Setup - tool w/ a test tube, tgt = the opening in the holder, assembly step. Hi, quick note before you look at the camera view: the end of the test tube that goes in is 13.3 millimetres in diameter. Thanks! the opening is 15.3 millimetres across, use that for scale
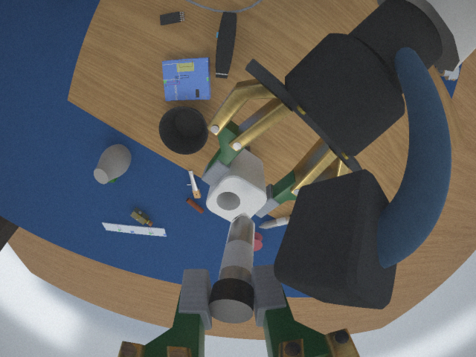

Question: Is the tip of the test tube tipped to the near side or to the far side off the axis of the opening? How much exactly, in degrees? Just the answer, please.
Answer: 11° to the far side

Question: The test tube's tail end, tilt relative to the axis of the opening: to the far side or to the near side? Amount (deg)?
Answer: 11° to the near side

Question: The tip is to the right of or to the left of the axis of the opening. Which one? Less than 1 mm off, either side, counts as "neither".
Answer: right

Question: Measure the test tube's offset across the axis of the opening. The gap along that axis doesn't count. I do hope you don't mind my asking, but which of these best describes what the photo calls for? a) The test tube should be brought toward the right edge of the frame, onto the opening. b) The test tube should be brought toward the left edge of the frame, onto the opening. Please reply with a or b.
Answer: b

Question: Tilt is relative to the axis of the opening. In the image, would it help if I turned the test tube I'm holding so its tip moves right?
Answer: No

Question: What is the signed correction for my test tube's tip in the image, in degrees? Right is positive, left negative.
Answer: -4°

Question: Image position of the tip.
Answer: [244, 214]

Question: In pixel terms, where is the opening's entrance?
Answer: [228, 201]

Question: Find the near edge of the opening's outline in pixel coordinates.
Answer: [228, 191]

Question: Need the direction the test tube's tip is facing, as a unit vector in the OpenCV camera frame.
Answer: [0.10, -0.37, 0.92]

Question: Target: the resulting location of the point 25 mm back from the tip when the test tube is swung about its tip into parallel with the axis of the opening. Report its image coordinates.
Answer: [243, 247]

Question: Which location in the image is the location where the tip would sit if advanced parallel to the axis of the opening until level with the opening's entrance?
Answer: [244, 202]
